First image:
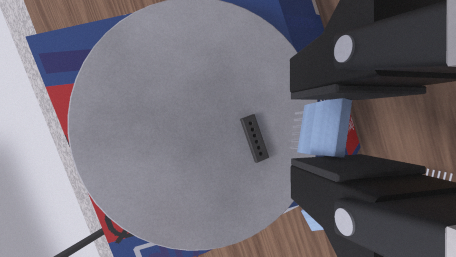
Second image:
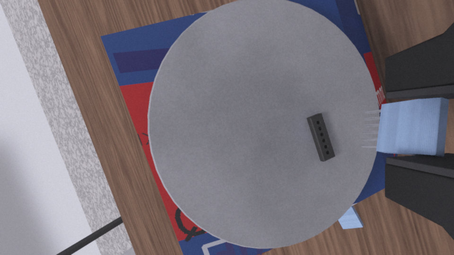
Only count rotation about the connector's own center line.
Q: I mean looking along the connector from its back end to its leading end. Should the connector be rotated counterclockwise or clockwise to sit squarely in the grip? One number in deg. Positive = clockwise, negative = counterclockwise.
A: -13.1
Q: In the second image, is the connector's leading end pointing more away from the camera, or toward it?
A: Away
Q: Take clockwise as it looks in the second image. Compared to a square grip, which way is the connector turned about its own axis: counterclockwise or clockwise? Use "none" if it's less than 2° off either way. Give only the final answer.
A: Clockwise
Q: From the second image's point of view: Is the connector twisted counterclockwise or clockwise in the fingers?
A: Clockwise
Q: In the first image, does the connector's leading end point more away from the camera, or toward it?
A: Away
